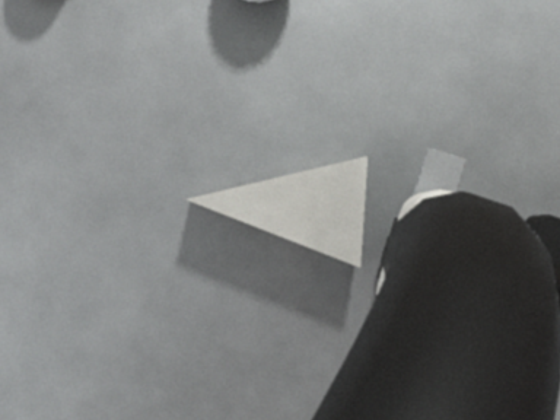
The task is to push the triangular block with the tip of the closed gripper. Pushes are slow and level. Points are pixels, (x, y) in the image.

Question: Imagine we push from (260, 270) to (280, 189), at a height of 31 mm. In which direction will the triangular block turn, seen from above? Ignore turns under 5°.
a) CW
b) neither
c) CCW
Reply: a
